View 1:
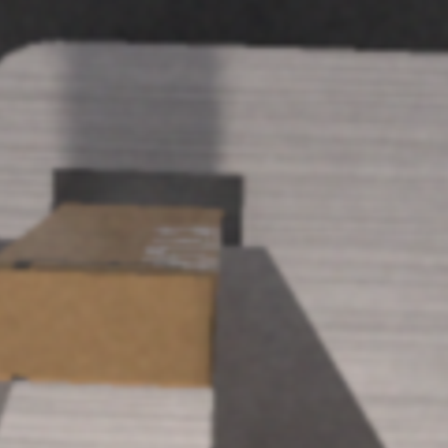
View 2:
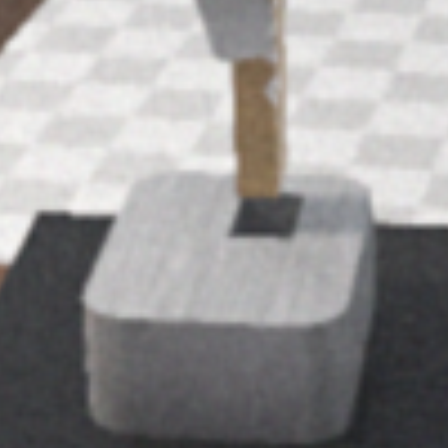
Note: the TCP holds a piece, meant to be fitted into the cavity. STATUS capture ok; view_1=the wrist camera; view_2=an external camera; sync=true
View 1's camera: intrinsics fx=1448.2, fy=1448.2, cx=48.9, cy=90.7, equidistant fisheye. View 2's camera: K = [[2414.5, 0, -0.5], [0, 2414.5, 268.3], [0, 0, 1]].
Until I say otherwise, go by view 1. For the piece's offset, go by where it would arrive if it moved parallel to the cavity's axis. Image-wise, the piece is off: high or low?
Low

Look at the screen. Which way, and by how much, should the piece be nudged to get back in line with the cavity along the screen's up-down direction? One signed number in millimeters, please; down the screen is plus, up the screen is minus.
-1 mm
